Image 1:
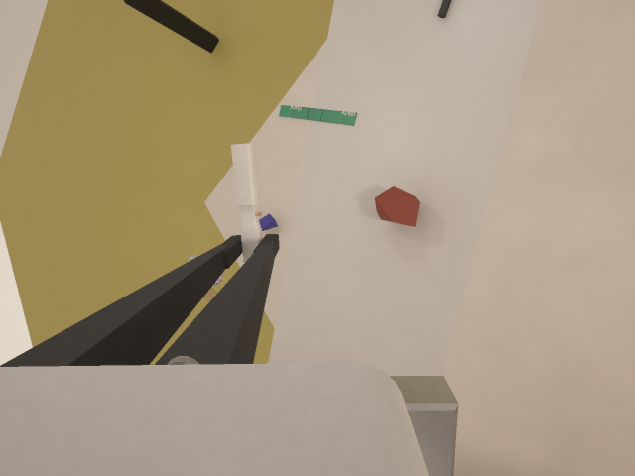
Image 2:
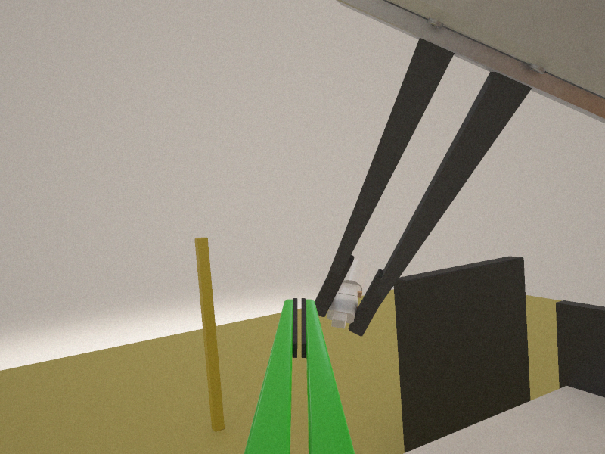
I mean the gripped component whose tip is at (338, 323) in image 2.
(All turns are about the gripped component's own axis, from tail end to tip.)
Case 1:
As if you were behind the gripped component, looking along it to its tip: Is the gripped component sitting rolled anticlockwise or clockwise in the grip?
Clockwise
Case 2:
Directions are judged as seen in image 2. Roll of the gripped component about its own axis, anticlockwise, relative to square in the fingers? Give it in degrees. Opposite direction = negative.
+19
